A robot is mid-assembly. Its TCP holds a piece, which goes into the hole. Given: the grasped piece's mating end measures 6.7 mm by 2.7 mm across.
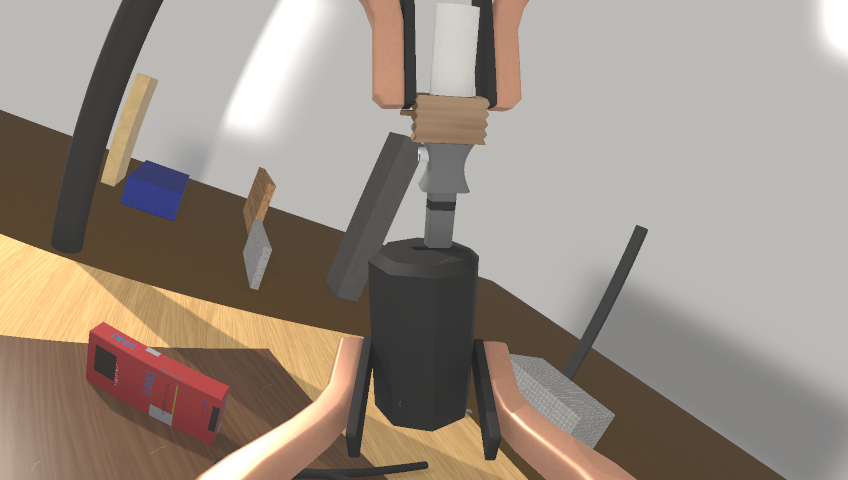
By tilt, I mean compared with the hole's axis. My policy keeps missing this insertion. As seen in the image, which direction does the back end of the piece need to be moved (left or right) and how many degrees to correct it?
Left, 3 degrees

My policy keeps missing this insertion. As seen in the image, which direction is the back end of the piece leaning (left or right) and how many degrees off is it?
Right, 3 degrees

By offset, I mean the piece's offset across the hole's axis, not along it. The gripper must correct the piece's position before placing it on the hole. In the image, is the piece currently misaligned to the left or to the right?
To the right

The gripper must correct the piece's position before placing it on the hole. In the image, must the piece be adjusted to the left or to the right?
To the left

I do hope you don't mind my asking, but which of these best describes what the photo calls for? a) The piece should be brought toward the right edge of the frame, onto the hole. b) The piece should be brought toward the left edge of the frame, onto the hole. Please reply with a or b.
b

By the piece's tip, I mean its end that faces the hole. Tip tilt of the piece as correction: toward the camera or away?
As correction, the tip should be tilted 9° toward the camera.

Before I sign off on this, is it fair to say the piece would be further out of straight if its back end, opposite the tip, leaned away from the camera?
No
